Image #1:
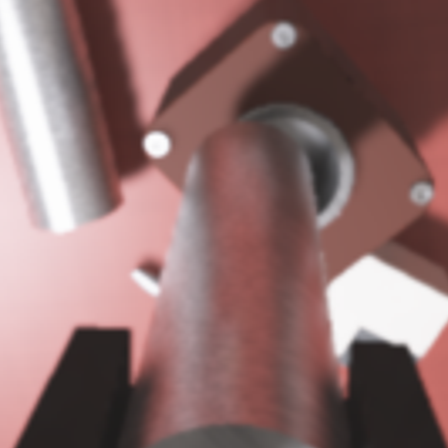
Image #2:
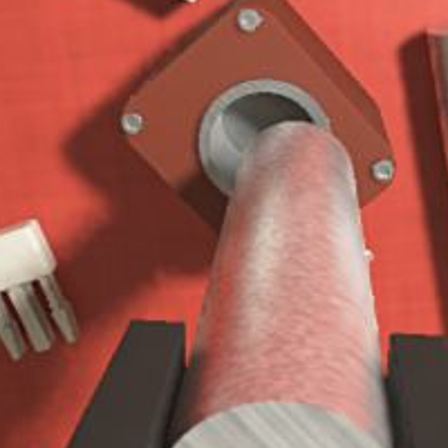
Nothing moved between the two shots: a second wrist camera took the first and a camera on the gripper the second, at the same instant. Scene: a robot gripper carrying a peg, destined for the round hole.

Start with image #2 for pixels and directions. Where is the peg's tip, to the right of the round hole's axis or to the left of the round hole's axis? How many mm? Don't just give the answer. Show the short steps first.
Tip at x=295, y=177, round hole at x=264, y=145
Gap along the axis ≈ 16.1 mm
Pushed straight in, it lands at x=296, y=159
Its miss has a component of 32.4 px to the right
Scale that way ≈ 3.54 px/mm
Offset = 32.4 / 3.54 = 9.2 mm
=> right, 9.2 mm
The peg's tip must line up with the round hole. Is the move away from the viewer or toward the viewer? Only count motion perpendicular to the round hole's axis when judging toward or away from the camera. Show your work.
Image #2: tip at x=295, y=177, round hole at x=264, y=145
Image #1: tip at x=249, y=180, round hole at x=283, y=174
Let g be the gap along the axis, d the offset away from image #2's camera, and s the offset to the right in image #2
s ≈ 9.2 mm
In image #2 it looks 7.0 mm out along the axis: 0.3 g + 0.95 d - 0.06 s = 7.0
In image #1 it looks 1.0 mm out along the axis: 0.33 g - 0.93 d - 0.17 s = 1.0
Solving: g = 16.0 mm, d = 2.9 mm
=> toward
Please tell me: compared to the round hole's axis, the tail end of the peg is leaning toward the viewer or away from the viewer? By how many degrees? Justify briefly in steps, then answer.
If it were straight, the peg would be seen about 19° from end-on
It's seen about 19° from end-on
Its tail end leans 19 - 19 = 0°
=> 0 degrees
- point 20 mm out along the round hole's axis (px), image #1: x=284, y=200
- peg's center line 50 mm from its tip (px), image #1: x=244, y=265
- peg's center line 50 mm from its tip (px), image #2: x=291, y=256
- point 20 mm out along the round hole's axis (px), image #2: x=261, y=168
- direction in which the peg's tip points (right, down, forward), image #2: [0.02, -0.28, 0.96]
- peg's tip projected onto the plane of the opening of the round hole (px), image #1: x=250, y=160
